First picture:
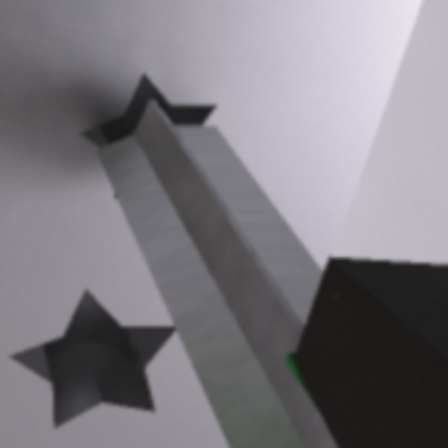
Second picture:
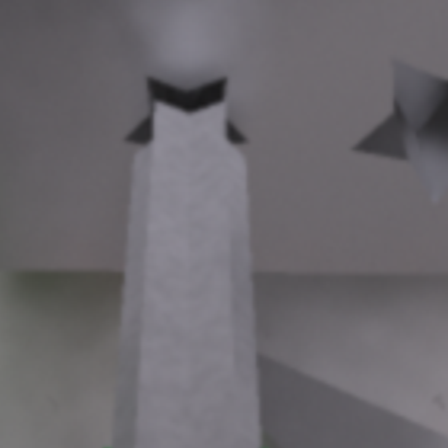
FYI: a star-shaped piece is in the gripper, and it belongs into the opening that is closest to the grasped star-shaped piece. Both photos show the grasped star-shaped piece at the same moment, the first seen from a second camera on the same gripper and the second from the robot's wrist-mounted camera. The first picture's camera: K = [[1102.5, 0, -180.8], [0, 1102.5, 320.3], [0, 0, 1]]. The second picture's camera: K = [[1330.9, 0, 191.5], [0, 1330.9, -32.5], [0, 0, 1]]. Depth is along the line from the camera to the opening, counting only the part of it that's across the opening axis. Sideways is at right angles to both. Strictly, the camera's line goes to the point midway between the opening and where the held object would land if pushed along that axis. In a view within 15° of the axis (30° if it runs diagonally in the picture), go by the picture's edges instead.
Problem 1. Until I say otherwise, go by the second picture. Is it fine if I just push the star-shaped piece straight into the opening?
Yes. It's lined up and straight, so guide it straight in.

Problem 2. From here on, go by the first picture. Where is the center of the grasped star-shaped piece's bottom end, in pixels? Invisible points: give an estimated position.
[155, 153]

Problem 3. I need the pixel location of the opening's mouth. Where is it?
[150, 139]

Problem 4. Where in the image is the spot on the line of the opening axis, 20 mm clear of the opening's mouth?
[202, 229]

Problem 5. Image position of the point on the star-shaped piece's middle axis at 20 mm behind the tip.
[209, 248]

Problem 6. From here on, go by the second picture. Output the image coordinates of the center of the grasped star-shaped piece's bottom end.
[189, 138]

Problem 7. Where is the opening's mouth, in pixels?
[186, 123]

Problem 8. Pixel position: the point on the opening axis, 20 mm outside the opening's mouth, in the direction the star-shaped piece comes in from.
[184, 246]

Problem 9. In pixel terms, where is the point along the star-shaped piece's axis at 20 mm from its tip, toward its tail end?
[188, 265]

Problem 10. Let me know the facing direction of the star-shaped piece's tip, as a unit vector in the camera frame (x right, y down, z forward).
[0.01, -0.43, 0.90]

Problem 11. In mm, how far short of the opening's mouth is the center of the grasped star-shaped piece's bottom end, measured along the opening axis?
2.6 mm

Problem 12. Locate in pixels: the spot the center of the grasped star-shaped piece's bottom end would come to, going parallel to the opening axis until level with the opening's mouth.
[189, 123]

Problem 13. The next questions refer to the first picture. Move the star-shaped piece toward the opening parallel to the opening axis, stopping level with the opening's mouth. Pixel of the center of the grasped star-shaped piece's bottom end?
[149, 142]

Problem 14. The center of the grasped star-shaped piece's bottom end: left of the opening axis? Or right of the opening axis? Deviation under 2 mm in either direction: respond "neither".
neither
